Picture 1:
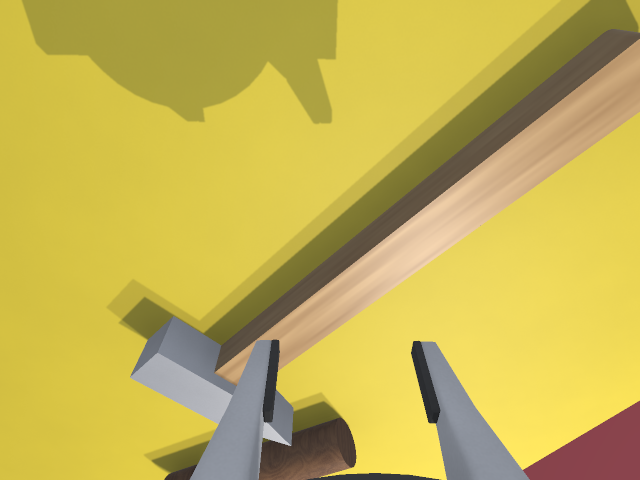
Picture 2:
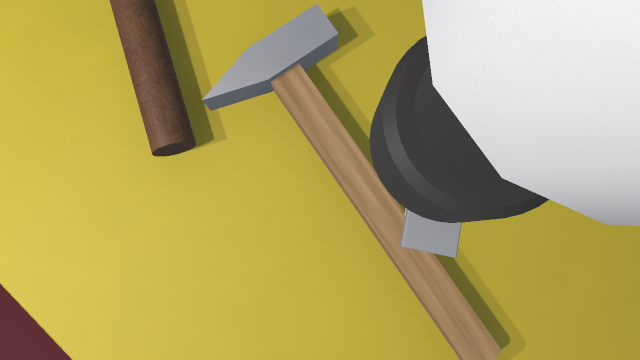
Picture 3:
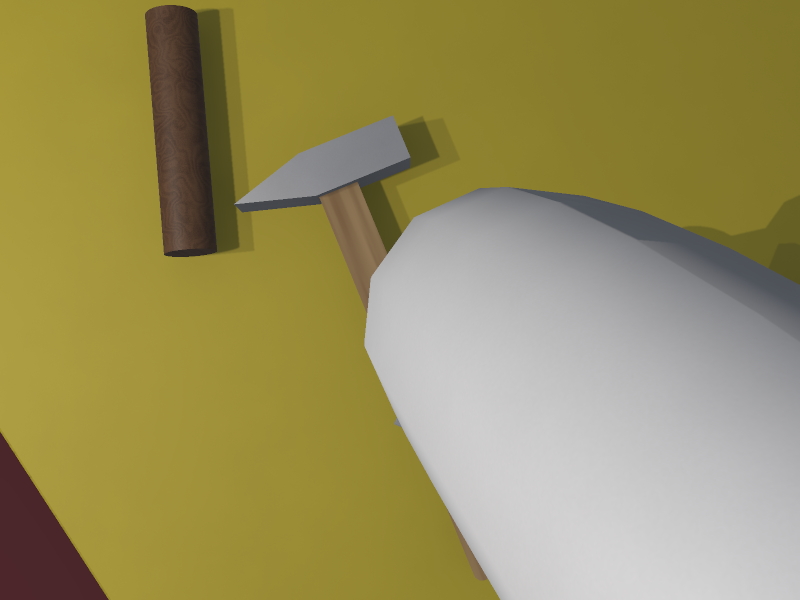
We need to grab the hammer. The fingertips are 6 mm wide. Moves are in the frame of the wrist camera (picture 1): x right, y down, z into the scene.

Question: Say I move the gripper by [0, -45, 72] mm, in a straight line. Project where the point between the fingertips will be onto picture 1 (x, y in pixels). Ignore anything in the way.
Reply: [335, 216]

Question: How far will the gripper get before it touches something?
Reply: About 61 mm

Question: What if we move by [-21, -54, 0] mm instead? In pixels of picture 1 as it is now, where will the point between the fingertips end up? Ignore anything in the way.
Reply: [280, 177]

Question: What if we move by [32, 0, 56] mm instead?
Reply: [407, 313]

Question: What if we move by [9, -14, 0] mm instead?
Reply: [375, 301]

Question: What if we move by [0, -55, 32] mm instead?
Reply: [340, 187]
